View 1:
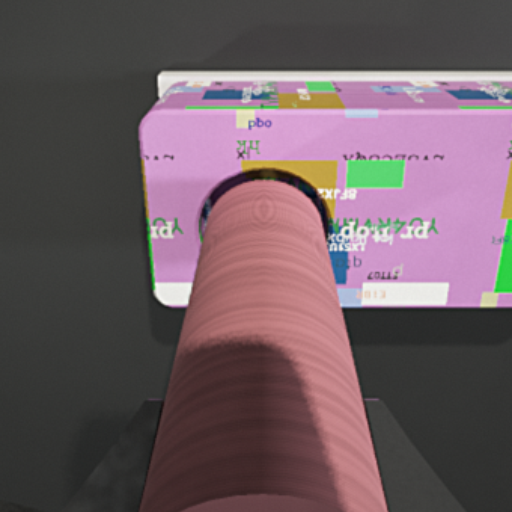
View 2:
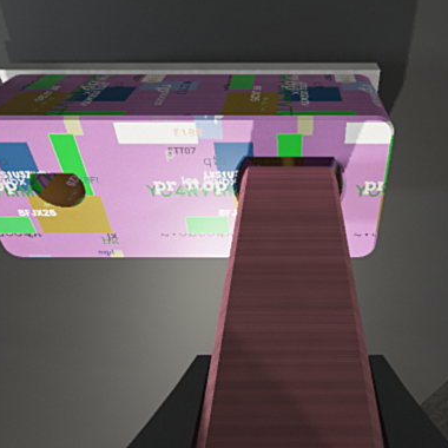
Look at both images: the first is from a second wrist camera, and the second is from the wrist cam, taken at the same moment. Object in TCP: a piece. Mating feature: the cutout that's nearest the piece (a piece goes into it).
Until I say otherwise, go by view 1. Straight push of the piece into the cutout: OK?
Yes. It's lined up and straight, so slide it straight in.
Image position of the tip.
x=264, y=234
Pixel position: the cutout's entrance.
x=263, y=231
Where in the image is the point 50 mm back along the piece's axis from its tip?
x=263, y=367
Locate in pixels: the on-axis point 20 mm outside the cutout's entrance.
x=263, y=271
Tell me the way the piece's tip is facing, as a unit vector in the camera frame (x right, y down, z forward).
[0.00, -0.34, 0.94]
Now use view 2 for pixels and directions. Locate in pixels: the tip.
x=289, y=189
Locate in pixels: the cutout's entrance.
x=289, y=186
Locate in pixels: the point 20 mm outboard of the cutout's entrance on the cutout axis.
x=289, y=226
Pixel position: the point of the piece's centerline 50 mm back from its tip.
x=289, y=319
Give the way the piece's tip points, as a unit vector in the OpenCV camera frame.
[0.00, -0.55, 0.83]
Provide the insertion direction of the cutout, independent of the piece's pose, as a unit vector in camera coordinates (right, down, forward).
[0.00, -0.55, 0.84]
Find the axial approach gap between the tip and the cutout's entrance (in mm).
1.5 mm
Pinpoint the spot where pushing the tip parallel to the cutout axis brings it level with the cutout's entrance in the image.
x=289, y=186
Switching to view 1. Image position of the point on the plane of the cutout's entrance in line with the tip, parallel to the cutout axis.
x=264, y=231
